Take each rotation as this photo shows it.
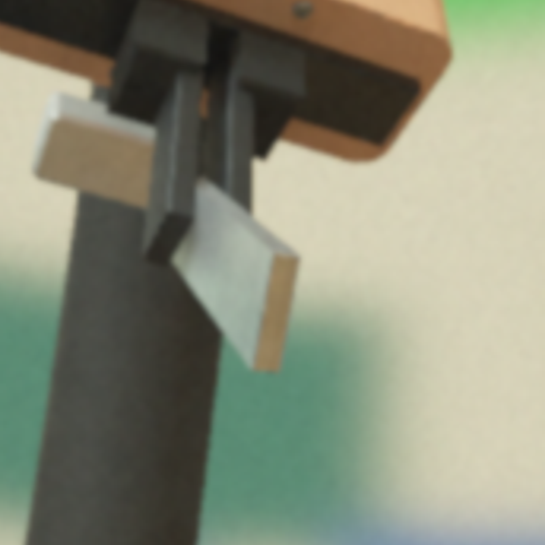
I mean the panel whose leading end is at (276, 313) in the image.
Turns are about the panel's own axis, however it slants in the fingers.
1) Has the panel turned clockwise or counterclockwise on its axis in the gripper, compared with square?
Counterclockwise
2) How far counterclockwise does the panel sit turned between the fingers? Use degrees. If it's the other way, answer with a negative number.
8.2
